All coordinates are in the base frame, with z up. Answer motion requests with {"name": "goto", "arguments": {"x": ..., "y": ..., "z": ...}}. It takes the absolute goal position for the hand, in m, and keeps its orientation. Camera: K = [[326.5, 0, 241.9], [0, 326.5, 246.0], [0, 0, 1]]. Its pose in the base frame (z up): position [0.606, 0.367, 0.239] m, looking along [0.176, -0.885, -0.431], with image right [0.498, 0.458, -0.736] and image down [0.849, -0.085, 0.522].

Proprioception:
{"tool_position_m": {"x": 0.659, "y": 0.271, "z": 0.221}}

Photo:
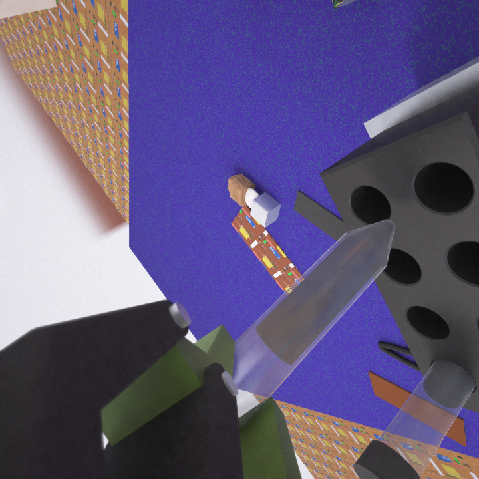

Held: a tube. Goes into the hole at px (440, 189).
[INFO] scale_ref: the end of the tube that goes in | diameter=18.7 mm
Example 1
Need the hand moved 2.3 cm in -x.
{"name": "goto", "arguments": {"x": 0.636, "y": 0.271, "z": 0.221}}
